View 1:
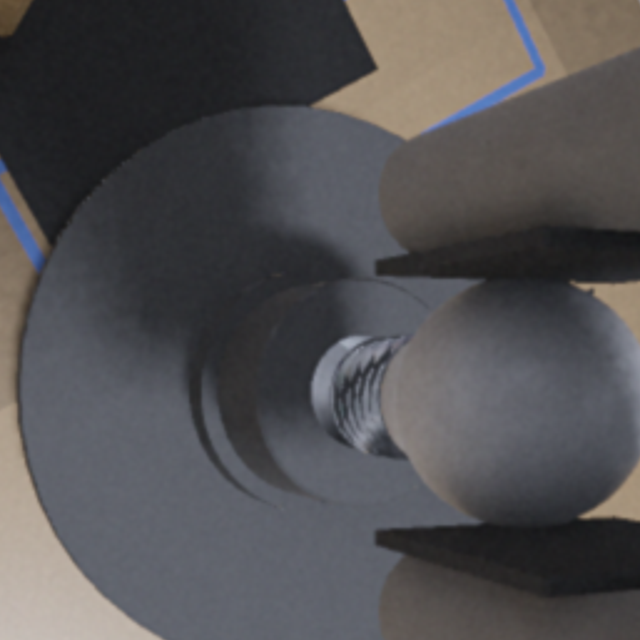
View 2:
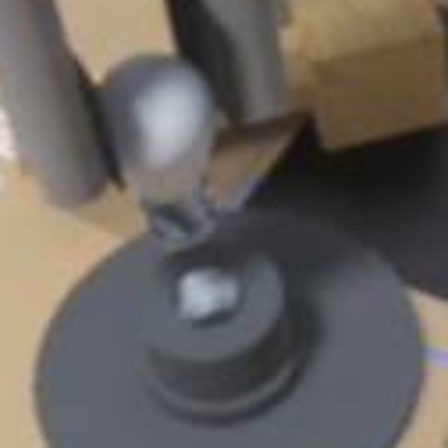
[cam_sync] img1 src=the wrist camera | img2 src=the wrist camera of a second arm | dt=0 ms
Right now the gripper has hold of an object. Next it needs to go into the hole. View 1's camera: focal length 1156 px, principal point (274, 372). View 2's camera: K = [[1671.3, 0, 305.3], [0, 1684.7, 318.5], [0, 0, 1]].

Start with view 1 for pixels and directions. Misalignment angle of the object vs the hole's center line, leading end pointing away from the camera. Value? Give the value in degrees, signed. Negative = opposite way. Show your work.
Leading end at (381, 396)
30 mm back along its center line: (561, 403)
If it were straight, that would be at (566, 403)
The difference has a component of 4.9 px nearer to the camera
At about 11.29 px/mm, that's 4.9 / 11.29 = 0.4 mm
Its tail end leans asin(0.4 / 30) = 1° that way, so its leading end points further from the camera
Answer: 1
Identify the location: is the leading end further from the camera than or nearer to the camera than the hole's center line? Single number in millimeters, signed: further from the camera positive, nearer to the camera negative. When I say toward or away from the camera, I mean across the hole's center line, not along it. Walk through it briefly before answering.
View 1: leading end at (381, 396), hole at (364, 392)
View 2: leading end at (180, 221), hole at (208, 297)
Let g be the gap along the axis, d the offset away from view 1's camera, and s the offset downward in view 1
s ≈ 0.3 mm
In view 1 it looks 1.7 mm out along the axis: 0.44 g + 0.9 d = 1.7
In view 2 it looks 13.3 mm out along the axis: 0.63 g - 0.75 d - 0.18 s = 13.3
Solving: g = 14.8 mm, d = -5.4 mm
Answer: -5.4
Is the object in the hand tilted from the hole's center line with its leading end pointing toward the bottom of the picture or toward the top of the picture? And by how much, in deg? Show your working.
Leading end at (381, 396)
30 mm back along its center line: (561, 403)
If it were straight, that would be at (566, 403)
The difference has a component of 0.3 px toward the top of the picture
At about 13.5 px/mm, that's 0.3 / 13.5 = 0.0 mm
Its tail end leans asin(0.0 / 30) = 0° that way
Answer: 0°
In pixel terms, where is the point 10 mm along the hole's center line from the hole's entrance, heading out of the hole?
(406, 394)
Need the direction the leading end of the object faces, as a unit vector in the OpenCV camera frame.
[-0.36, 0.00, 0.93]
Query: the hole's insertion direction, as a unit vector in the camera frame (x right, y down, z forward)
[-0.37, 0.00, 0.93]
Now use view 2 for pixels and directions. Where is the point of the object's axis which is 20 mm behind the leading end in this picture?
(158, 137)
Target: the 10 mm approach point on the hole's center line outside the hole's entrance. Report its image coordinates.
(199, 260)
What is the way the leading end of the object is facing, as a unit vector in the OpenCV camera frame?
[0.11, 0.61, 0.78]
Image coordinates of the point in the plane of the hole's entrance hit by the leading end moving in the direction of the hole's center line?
(194, 277)
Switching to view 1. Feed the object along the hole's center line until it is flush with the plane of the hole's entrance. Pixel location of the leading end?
(320, 393)
